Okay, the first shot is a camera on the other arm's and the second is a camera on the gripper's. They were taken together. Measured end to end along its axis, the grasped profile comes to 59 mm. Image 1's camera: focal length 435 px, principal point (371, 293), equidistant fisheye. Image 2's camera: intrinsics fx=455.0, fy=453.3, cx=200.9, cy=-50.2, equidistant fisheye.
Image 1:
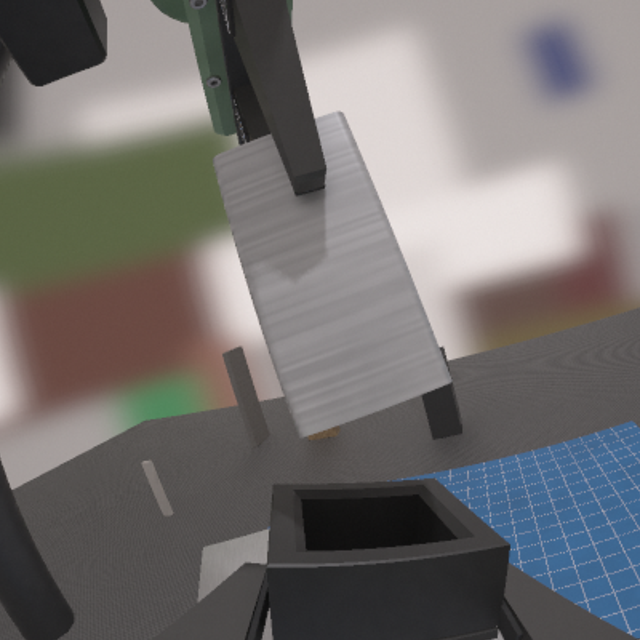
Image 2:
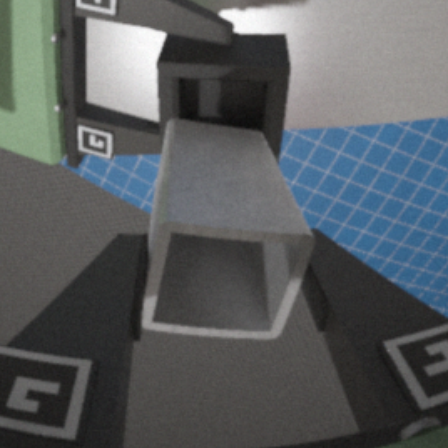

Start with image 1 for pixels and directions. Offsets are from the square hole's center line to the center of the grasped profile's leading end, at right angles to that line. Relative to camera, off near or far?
Near
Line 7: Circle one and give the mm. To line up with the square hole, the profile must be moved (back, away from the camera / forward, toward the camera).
Back, away from the camera, 3 mm
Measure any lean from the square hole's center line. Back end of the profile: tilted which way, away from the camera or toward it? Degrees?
Away from the camera, 4°
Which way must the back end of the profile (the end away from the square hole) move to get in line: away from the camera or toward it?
Toward it
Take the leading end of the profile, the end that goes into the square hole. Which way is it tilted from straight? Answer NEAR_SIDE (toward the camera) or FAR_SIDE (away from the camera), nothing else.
NEAR_SIDE
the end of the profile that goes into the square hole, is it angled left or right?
right
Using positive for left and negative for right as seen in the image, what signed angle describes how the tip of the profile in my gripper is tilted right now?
-21°
